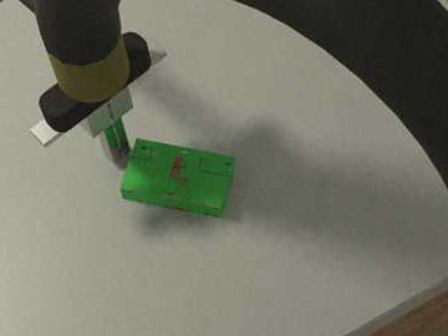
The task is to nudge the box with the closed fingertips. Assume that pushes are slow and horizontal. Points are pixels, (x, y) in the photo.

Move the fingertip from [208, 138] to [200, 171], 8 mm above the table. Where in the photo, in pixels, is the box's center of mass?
[178, 178]

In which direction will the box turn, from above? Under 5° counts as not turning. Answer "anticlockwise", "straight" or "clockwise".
clockwise
